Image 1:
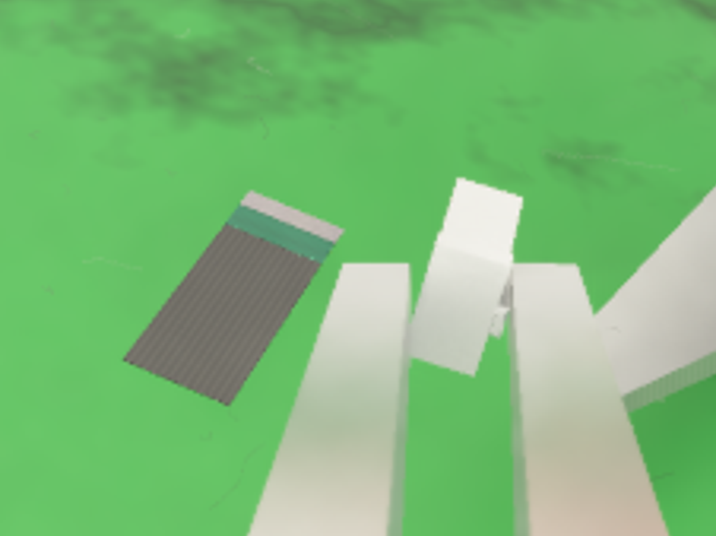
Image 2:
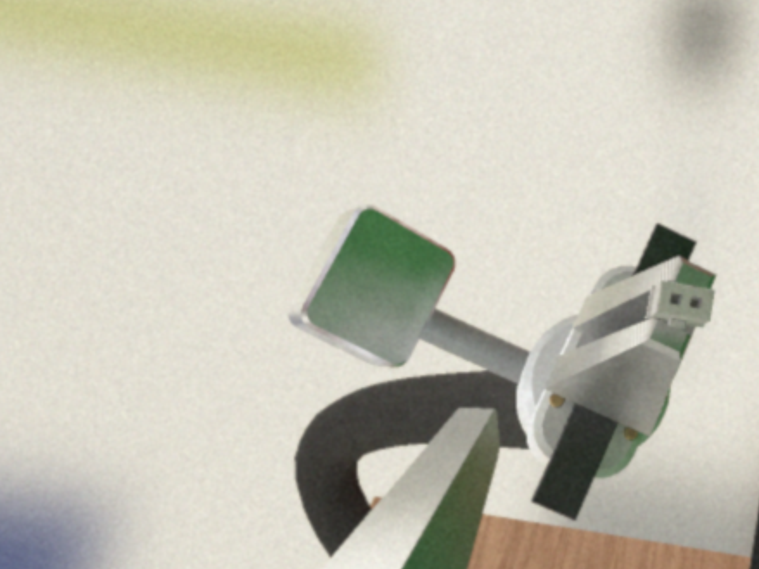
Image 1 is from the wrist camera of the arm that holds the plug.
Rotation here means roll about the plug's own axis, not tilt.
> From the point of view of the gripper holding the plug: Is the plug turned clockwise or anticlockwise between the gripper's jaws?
clockwise
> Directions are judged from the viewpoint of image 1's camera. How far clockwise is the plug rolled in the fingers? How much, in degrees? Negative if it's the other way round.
15
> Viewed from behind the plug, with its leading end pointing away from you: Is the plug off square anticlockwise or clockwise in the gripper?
clockwise
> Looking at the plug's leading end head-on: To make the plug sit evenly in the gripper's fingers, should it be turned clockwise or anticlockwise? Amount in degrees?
clockwise, 15°
